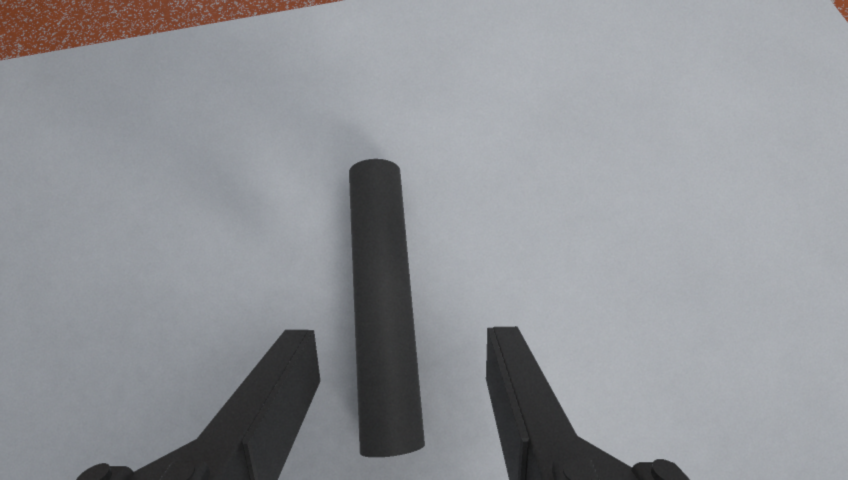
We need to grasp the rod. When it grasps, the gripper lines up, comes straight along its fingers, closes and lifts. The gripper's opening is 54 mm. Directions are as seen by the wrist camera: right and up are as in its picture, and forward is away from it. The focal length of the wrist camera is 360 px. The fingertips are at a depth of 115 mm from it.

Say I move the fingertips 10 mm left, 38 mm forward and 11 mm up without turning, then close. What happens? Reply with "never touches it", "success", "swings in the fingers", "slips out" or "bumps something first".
success

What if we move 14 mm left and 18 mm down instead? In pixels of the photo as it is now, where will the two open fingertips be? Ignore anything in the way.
(275, 411) and (443, 409)

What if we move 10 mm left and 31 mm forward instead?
(316, 331) and (448, 329)

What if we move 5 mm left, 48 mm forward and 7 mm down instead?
(338, 337) and (457, 335)

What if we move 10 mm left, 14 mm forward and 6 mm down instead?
(301, 359) and (451, 357)

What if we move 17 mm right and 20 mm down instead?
(372, 419) and (540, 417)

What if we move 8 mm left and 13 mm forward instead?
(307, 343) and (458, 341)

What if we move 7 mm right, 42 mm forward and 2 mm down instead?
(362, 328) and (485, 326)

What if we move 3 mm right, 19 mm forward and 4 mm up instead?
(341, 327) and (485, 325)
